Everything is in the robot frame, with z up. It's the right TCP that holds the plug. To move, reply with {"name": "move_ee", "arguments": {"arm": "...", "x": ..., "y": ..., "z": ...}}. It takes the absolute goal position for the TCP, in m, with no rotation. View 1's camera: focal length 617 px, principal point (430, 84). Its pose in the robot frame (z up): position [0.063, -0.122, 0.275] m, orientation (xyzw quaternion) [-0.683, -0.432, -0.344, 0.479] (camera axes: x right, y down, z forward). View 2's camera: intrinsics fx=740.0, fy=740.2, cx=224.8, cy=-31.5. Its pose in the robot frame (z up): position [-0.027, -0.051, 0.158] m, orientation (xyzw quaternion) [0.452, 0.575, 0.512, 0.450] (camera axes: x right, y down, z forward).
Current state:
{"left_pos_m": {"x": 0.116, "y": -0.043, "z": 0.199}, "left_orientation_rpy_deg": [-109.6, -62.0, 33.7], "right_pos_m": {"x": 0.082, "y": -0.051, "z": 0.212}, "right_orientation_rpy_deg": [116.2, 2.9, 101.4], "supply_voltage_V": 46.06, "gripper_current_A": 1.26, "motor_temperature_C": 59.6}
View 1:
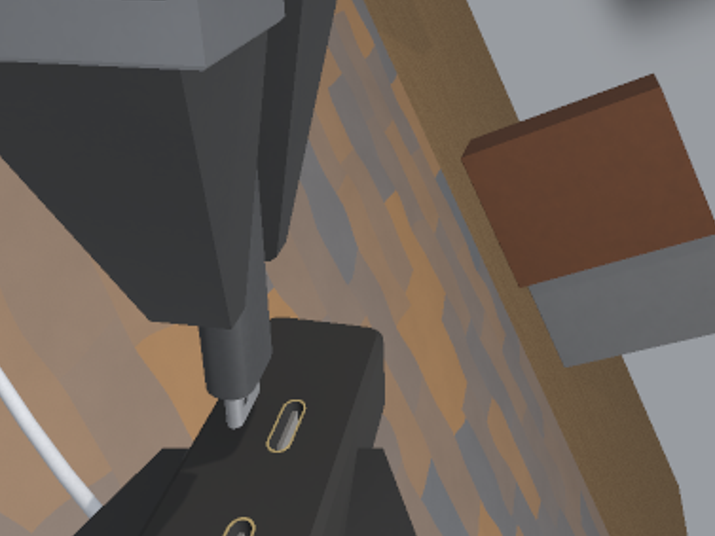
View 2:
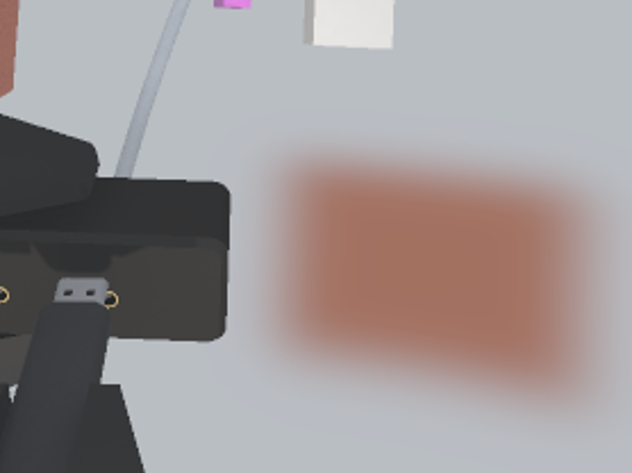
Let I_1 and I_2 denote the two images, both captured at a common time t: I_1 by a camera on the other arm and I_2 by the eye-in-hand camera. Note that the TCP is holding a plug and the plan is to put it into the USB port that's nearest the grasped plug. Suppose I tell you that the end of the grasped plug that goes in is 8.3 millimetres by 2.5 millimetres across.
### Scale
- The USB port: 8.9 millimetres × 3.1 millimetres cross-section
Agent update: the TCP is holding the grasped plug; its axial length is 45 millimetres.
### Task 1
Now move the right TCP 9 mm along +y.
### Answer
{"name": "move_ee", "arguments": {"arm": "right", "x": 0.082, "y": -0.042, "z": 0.212}}
